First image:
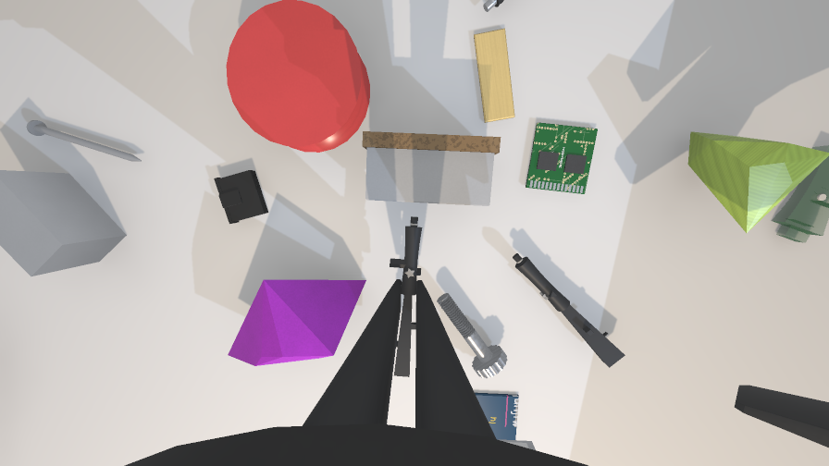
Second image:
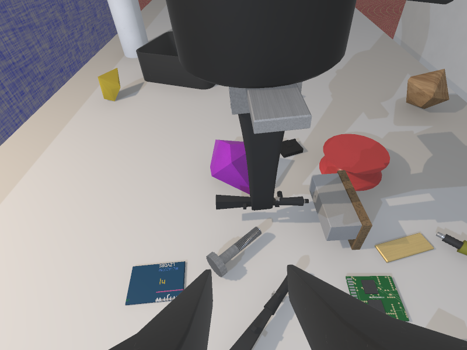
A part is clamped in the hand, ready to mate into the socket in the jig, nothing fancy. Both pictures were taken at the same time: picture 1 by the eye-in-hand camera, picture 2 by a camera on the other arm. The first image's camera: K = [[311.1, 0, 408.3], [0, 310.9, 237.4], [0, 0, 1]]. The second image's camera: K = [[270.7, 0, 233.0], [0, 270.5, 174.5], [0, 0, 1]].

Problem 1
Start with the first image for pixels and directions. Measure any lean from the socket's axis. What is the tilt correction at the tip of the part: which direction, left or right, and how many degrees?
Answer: Left, 2°
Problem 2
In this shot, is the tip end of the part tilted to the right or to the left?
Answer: It's tilted to the right.
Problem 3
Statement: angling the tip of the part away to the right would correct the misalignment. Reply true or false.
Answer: false
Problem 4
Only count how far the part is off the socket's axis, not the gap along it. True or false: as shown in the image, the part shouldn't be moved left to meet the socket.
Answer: False
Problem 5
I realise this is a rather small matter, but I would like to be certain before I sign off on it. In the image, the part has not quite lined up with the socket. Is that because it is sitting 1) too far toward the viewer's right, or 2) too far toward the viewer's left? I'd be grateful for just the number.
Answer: 1
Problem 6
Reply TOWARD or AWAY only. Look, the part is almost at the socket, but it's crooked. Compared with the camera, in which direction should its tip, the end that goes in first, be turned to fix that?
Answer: TOWARD
